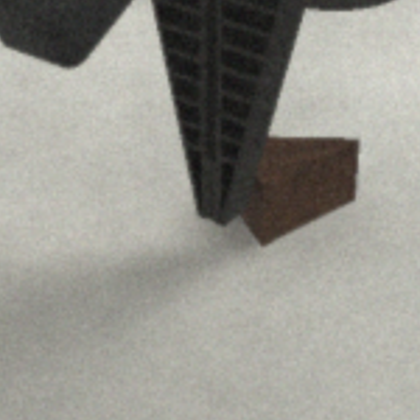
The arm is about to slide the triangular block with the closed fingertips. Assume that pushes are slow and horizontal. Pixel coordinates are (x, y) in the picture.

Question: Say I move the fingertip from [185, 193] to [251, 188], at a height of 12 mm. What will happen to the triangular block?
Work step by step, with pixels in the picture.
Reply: In the picture, it goes mostly right.
The center of mass is at [283, 183]. Projected to the push's height, it's at [282, 187].
The push's line passes through the center of mass.
Pushing right, through the center of mass, slides it with almost no turn.
Answer: It slides along with almost no turn.
